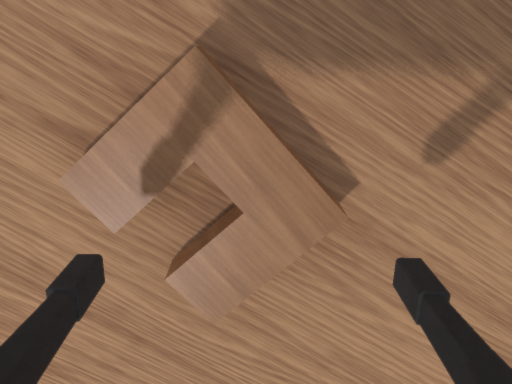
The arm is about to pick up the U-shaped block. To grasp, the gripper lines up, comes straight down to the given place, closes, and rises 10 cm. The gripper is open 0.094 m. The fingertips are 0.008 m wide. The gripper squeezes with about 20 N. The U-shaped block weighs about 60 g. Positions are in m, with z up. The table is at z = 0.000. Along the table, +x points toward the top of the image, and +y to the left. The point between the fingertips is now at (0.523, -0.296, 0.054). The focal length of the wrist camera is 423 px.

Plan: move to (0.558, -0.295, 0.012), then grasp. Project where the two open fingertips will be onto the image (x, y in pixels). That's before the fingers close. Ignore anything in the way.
(128, 136) and (367, 140)

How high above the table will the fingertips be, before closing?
0.012 m

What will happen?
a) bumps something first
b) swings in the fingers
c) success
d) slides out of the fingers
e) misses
a

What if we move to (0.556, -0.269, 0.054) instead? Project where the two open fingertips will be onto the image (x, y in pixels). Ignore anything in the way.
(3, 170) and (317, 174)

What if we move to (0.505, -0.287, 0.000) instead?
(128, 247) and (333, 249)

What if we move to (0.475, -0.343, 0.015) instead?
(252, 321) and (460, 323)

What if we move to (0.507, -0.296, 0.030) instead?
(129, 274) and (369, 277)

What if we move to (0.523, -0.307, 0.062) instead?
(130, 281) and (436, 284)

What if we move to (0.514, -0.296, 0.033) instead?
(126, 263) and (373, 266)

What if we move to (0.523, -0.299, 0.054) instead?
(115, 268) and (404, 272)
